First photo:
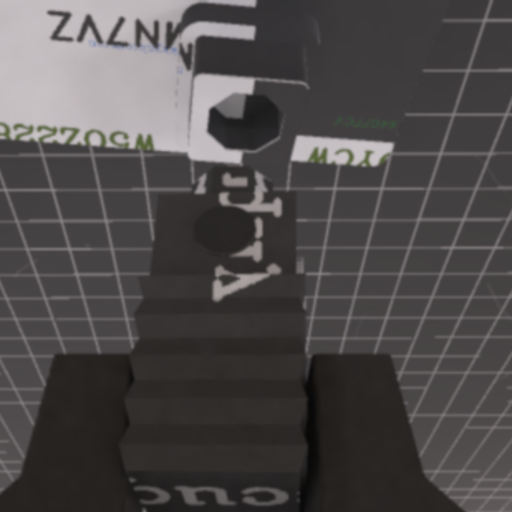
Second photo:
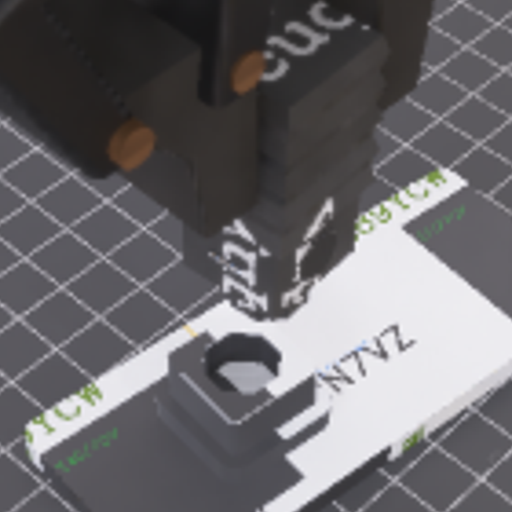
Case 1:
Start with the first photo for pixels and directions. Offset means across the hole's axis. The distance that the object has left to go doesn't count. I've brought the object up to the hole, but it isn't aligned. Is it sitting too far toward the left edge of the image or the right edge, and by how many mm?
The left edge, 1.7 mm
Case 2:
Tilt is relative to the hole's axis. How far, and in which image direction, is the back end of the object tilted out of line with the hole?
2° to the left
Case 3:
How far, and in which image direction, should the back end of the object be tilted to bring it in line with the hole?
2° to the right
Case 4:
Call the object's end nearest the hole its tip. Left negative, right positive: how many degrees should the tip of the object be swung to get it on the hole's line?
-2°
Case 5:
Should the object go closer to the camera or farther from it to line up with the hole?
Farther
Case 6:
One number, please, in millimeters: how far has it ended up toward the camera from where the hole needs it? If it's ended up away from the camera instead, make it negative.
+3.2 mm
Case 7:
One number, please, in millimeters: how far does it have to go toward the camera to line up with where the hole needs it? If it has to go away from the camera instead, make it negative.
-3.2 mm
